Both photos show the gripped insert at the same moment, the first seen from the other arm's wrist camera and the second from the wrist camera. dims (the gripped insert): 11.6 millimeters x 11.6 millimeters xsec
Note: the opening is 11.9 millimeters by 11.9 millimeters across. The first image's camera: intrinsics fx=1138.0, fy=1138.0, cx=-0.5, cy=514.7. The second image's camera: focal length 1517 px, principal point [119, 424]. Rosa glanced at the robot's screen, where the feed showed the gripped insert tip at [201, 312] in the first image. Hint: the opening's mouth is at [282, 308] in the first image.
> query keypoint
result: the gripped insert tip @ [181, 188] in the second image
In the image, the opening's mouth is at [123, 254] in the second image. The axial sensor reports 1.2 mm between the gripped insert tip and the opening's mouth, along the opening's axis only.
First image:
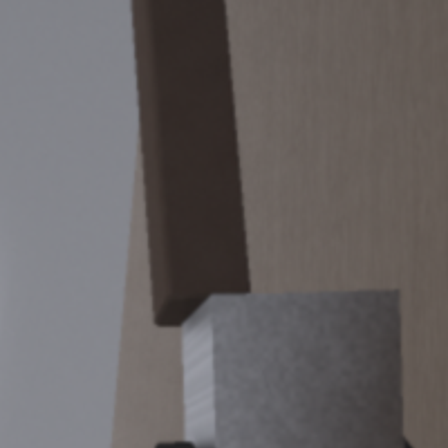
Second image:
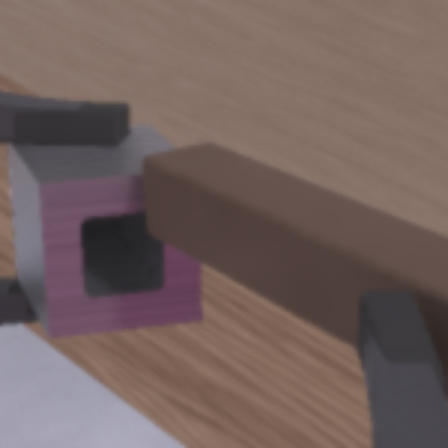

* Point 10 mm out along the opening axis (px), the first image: [280, 232]
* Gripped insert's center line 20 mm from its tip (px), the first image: [190, 178]
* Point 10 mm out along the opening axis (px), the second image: [139, 275]
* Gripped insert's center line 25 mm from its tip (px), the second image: [267, 229]
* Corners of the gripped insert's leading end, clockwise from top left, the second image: [142, 158], [212, 143], [218, 217], [149, 233]
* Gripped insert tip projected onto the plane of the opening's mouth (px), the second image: [178, 186]
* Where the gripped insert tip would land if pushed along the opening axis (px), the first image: [201, 321]

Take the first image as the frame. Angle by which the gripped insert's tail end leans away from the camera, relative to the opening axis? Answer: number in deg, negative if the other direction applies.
11

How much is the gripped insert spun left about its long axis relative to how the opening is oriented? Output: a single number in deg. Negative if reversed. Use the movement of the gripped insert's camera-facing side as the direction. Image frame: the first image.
-3

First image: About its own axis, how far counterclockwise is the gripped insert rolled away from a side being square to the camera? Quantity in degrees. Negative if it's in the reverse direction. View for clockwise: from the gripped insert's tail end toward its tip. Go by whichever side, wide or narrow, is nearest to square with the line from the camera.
14

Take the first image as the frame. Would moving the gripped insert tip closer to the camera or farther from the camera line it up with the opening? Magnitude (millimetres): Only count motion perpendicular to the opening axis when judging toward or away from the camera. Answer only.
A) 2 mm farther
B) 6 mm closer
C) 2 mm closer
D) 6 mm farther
B

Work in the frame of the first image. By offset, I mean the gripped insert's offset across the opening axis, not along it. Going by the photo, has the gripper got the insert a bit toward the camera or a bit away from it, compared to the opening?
A bit away from the camera, 6 mm.

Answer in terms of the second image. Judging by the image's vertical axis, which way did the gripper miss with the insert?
Up

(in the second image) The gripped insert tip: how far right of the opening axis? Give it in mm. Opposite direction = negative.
8

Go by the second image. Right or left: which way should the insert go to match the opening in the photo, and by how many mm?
Left, 8 mm
